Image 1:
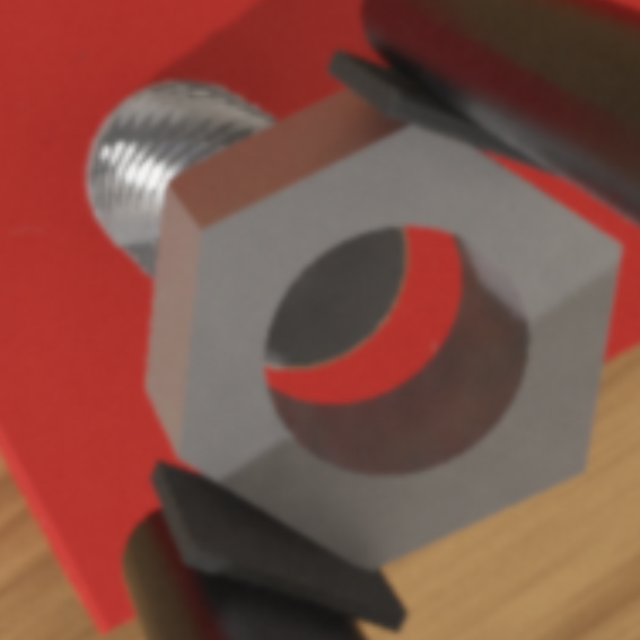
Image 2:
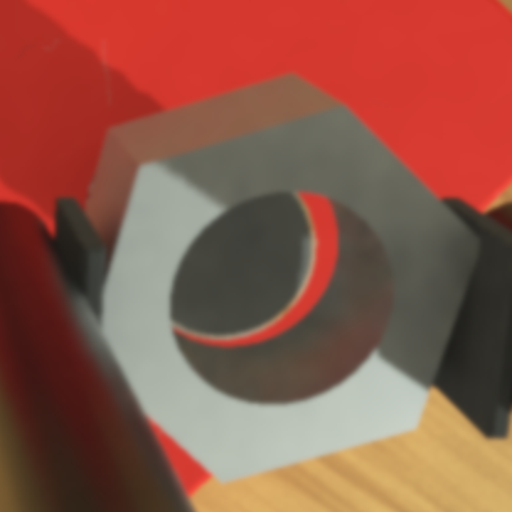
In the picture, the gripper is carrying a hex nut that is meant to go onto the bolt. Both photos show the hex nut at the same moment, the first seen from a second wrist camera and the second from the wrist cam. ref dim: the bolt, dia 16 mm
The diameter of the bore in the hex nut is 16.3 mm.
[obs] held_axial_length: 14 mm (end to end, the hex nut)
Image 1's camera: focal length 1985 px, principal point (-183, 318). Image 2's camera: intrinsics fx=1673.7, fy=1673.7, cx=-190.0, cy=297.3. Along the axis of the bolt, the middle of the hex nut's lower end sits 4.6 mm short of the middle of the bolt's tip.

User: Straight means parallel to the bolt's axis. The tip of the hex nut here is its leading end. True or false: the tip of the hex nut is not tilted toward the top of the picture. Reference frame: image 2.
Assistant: False
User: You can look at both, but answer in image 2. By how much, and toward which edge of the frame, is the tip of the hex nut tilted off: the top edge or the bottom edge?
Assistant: 7° toward the top edge
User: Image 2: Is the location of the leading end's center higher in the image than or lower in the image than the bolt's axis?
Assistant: Higher
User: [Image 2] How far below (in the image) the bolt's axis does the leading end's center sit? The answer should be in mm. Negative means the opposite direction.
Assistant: -0.8
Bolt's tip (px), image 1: (306, 268)
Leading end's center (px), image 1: (341, 290)
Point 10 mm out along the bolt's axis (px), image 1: (362, 310)
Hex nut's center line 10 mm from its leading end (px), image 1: (380, 335)
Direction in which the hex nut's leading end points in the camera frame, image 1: [0.00, -0.30, 0.95]
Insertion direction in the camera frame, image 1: [-0.13, -0.30, 0.95]
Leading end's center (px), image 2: (236, 249)
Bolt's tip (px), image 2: (224, 250)
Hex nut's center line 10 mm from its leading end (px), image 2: (268, 286)
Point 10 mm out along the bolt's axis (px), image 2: (249, 269)
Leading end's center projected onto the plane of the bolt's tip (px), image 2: (224, 241)
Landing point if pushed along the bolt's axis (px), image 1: (315, 271)
